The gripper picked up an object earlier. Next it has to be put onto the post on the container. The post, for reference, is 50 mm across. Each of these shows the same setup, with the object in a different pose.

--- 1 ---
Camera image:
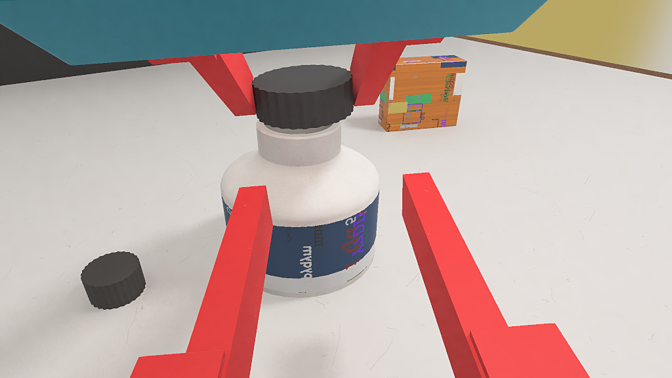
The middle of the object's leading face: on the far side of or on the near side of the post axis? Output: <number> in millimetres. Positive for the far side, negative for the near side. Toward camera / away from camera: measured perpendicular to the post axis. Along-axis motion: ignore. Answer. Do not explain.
-0.7
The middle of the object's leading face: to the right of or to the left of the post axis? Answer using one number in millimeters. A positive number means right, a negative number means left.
3.9
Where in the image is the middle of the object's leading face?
(305, 110)

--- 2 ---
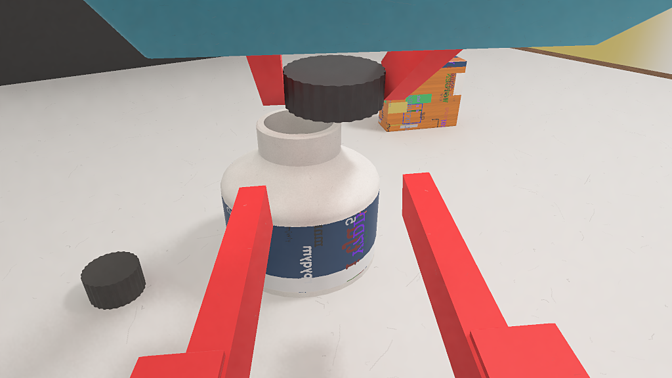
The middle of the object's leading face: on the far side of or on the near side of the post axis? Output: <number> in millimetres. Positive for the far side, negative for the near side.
-3.4
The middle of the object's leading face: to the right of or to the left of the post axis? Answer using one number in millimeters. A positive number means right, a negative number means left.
20.5
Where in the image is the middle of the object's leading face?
(334, 102)

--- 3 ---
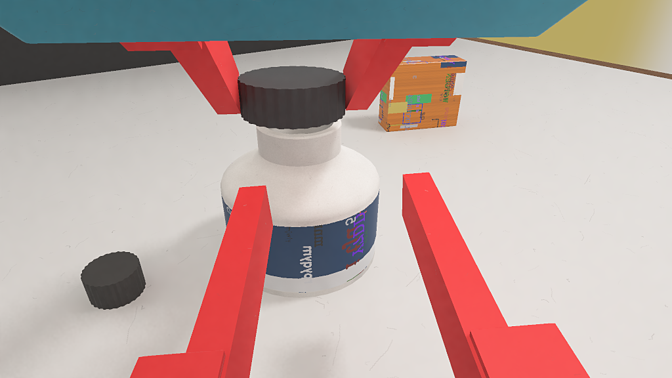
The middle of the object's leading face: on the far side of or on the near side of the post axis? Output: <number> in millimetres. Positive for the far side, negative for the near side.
-15.4
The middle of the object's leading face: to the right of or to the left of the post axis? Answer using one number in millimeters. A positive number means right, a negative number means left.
-2.8
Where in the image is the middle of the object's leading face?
(293, 112)

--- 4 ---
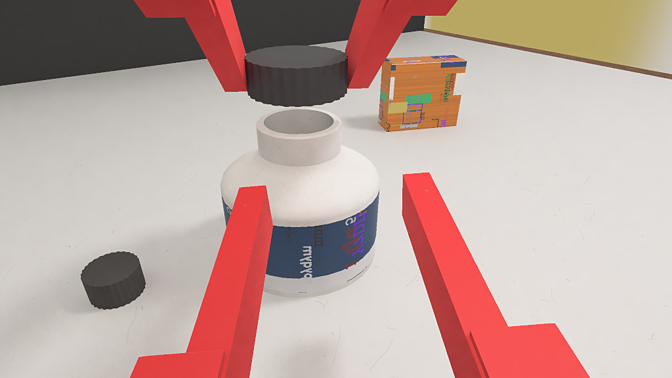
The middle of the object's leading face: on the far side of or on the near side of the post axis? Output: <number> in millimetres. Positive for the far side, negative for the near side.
0.0
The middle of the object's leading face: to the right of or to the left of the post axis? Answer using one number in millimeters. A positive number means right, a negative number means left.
0.0
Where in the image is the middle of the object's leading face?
(297, 90)

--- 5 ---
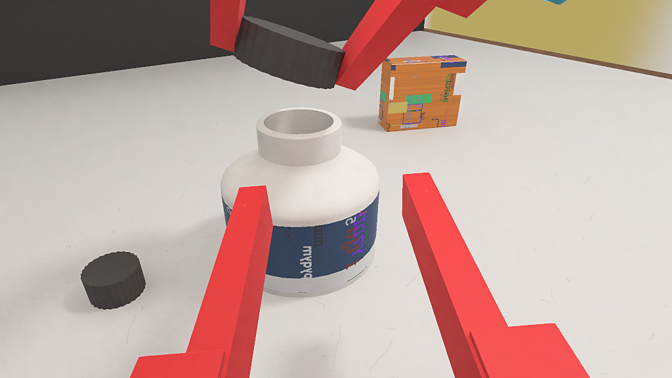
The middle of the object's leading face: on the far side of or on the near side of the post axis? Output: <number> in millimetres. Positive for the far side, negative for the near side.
-3.5
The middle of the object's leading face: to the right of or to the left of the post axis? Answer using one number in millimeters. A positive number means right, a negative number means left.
-6.4
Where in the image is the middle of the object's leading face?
(285, 70)

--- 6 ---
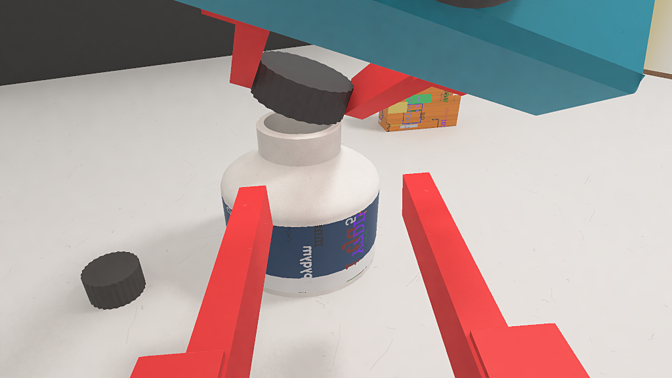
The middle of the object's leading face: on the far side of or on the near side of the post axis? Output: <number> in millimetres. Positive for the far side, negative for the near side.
5.0
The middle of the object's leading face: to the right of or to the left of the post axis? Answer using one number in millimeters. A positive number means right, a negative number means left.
-0.2
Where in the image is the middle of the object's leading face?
(297, 102)
